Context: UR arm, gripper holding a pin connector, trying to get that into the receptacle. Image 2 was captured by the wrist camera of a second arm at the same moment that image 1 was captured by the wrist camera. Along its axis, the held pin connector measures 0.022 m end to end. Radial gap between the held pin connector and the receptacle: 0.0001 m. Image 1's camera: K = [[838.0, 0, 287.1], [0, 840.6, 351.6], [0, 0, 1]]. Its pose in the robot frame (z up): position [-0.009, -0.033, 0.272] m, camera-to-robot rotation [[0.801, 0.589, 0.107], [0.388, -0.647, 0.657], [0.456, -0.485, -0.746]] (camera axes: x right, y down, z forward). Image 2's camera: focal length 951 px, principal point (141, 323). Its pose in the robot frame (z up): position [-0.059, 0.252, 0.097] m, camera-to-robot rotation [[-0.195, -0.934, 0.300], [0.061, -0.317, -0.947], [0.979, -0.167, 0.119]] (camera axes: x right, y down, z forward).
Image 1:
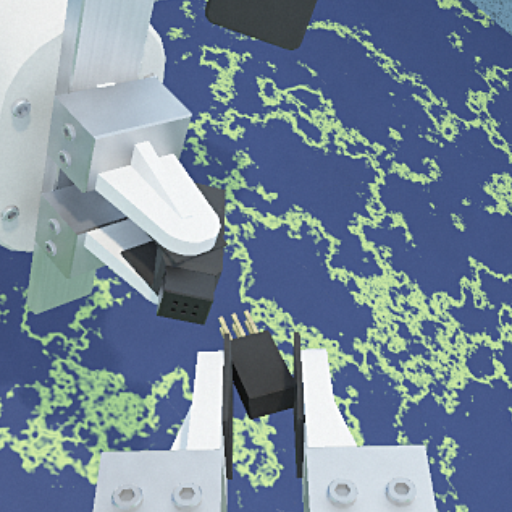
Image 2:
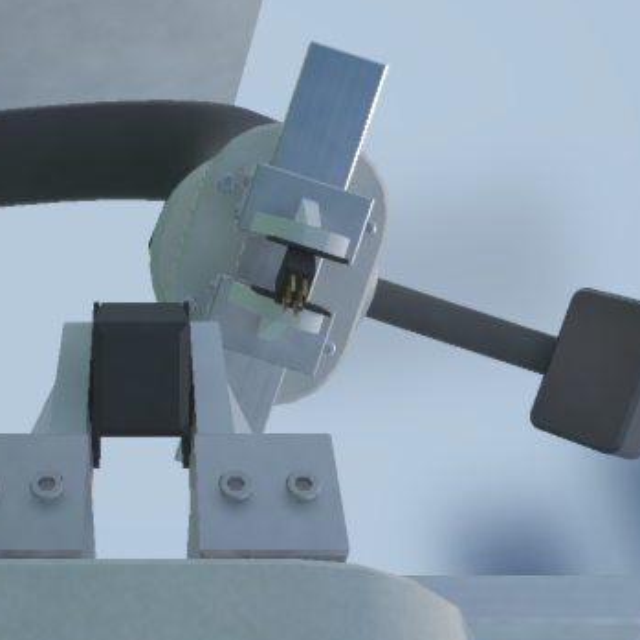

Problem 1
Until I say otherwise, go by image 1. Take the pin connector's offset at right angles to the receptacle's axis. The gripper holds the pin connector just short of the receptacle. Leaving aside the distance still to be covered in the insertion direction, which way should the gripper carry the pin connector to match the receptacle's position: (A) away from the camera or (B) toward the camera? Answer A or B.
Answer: A

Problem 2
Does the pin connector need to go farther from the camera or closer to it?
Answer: Farther from the camera, by 30 mm.

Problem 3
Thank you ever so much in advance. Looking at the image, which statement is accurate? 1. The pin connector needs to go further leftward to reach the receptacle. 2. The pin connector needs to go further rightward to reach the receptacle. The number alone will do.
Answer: 1

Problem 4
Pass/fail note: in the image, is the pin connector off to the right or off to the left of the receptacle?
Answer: Off to the right

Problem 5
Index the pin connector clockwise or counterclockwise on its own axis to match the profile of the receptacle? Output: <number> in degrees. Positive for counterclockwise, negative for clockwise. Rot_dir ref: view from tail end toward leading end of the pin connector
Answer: -18

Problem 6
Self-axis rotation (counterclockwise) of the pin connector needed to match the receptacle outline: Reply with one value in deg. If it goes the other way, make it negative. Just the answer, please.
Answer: -18

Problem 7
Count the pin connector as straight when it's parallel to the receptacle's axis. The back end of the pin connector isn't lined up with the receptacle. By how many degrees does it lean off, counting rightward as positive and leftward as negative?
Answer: +19°

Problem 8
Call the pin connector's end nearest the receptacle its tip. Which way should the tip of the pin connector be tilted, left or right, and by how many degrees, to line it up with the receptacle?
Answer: Right, 19 degrees

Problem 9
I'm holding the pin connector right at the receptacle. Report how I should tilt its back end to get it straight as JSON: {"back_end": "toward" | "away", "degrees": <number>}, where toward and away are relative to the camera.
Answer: {"back_end": "away", "degrees": 5}

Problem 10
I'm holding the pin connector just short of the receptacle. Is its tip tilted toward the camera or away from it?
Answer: Away from the camera.
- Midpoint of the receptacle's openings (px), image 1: (184, 308)
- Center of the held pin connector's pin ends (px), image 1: (233, 320)
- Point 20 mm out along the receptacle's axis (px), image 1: (179, 373)
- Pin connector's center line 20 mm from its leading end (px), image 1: (268, 393)
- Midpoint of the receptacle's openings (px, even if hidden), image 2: (141, 341)
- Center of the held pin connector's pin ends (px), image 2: (294, 302)
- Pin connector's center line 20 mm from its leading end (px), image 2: (294, 269)
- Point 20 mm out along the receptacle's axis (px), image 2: (141, 328)
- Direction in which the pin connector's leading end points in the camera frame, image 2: [-0.15, 0.39, -0.91]
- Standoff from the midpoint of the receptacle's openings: 31 mm
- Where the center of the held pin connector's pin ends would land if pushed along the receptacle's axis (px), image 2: (322, 317)
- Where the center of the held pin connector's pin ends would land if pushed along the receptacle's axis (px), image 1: (236, 216)
